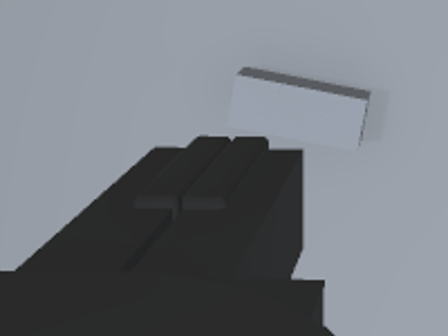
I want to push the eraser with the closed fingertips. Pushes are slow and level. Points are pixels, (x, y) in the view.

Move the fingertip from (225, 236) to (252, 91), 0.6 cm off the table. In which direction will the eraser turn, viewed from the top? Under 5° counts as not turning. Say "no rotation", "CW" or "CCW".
CW

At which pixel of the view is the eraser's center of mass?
(300, 108)

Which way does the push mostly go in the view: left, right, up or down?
up
